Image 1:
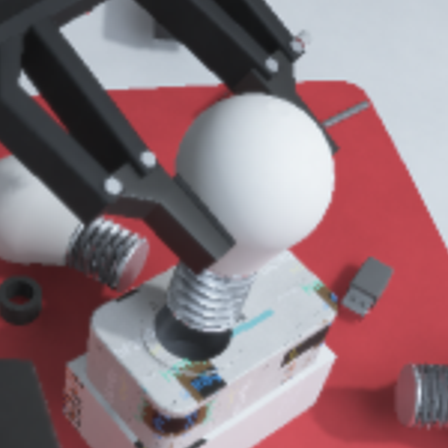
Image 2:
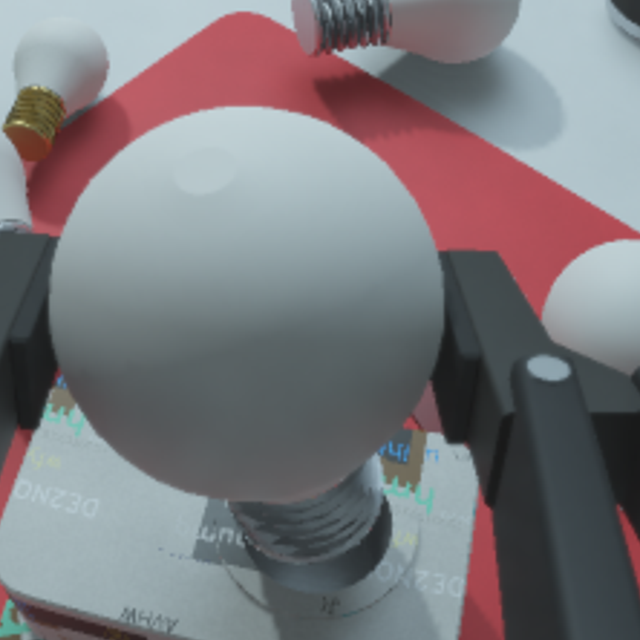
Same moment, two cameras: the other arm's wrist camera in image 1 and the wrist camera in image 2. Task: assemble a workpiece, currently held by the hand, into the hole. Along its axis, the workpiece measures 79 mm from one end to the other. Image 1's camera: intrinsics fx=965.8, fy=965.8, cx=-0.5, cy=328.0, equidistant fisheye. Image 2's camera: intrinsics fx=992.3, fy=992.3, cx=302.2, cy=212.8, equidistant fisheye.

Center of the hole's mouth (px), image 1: (193, 328)
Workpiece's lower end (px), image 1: (201, 305)
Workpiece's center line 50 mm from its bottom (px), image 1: (248, 189)
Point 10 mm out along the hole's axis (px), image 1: (197, 310)
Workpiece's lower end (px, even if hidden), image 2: (307, 497)
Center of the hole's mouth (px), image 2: (316, 520)
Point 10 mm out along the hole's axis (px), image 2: (321, 498)
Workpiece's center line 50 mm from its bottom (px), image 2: (254, 330)
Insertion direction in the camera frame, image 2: [-0.06, 0.64, 0.76]
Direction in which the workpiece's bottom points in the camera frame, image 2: [0.14, 0.66, 0.74]
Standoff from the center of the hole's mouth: 11 mm
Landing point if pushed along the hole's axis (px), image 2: (303, 520)
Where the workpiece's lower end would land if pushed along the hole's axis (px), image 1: (197, 324)
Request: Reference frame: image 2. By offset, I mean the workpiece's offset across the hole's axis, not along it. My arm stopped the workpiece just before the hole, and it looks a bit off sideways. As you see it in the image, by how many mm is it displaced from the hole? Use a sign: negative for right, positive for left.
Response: +2 mm
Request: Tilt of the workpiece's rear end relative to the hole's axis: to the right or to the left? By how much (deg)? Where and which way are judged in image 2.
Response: Left, 12 deg
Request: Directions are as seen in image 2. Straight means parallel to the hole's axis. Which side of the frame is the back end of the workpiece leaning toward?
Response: Left
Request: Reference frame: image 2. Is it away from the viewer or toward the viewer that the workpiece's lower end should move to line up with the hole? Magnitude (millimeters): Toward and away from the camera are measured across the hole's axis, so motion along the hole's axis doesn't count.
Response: 0 mm
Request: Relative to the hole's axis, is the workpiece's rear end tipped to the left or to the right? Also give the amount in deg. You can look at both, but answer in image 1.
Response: Right, 7 deg
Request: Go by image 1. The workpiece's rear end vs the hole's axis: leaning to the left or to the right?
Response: Right
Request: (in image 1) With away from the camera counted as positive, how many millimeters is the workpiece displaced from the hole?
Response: 2 mm
